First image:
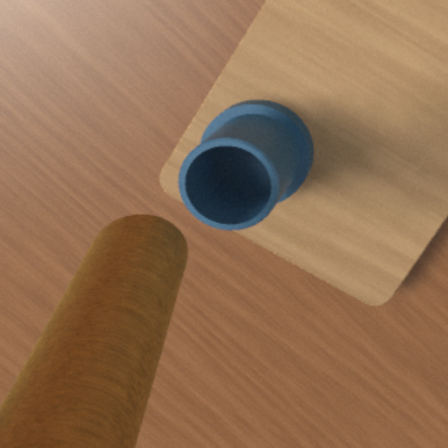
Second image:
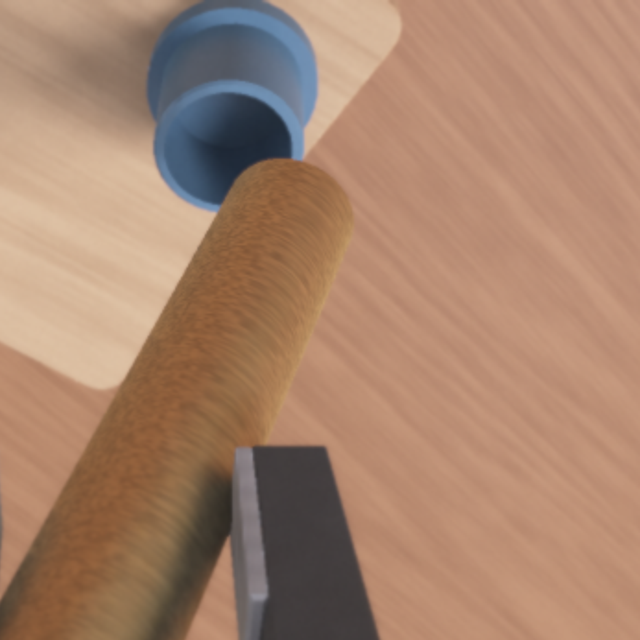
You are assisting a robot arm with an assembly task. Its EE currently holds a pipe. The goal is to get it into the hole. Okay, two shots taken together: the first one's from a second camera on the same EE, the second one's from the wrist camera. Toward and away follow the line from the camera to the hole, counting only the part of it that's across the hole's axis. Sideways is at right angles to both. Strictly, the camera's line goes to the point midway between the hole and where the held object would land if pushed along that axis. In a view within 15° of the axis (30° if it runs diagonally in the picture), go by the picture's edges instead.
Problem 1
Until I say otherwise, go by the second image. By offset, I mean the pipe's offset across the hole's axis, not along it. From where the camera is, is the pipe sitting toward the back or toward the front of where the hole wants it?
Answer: front
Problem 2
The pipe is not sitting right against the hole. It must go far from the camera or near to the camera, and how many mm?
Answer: Far from the camera, by 3.6 mm.
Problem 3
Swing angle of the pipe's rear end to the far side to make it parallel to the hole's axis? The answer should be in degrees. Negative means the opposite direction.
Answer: 0.8
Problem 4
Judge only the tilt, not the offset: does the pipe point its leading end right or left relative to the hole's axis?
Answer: Right
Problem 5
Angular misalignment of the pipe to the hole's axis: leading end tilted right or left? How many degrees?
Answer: Right, 14.6°
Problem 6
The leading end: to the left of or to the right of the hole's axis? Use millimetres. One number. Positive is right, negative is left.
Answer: 7.3
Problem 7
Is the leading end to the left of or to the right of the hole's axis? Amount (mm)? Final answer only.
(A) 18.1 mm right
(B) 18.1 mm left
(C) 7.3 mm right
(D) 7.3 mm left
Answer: C
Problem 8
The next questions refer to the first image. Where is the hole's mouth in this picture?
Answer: [228, 185]
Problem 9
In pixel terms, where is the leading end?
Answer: [139, 255]
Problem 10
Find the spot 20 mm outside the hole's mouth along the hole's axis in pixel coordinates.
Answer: [184, 233]
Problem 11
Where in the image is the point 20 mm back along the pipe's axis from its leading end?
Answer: [111, 325]
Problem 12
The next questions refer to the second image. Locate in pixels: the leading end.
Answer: [289, 216]
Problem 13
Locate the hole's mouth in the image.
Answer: [228, 151]
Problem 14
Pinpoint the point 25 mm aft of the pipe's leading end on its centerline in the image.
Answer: [224, 351]
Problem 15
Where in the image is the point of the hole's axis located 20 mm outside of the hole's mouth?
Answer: [222, 242]
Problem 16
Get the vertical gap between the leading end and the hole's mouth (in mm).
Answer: 20.1 mm
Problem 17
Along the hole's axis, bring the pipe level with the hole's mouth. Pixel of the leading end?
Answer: [289, 125]
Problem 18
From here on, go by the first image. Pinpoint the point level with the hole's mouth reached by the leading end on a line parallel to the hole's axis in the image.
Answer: [189, 203]
